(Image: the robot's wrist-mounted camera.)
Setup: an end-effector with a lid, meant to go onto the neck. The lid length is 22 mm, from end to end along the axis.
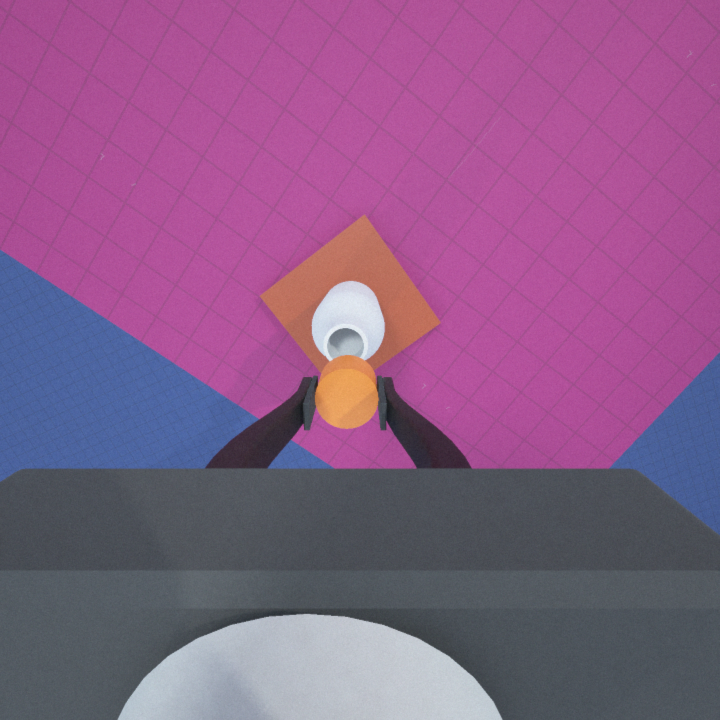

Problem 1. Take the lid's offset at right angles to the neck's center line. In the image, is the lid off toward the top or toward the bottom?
Bottom
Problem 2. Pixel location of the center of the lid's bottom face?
(348, 382)
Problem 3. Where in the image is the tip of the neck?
(345, 346)
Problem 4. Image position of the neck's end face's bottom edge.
(345, 368)
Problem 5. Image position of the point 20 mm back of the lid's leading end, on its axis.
(346, 397)
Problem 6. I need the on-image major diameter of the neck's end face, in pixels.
45 px
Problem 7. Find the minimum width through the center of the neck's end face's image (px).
44 px
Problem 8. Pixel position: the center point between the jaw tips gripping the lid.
(347, 387)
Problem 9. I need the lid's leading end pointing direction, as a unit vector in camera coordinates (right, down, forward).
[0.00, -0.25, 0.97]
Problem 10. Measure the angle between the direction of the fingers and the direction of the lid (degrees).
0.0°
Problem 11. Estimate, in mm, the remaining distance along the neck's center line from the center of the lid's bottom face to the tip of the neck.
Hard to tell when looking along the axis: probably 0 to 16 mm. A side view would help.
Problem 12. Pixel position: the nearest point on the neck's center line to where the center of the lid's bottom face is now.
(345, 349)
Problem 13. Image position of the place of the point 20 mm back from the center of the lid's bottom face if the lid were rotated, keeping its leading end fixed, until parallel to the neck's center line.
(346, 397)
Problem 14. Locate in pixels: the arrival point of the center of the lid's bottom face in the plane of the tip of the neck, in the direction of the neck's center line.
(348, 377)
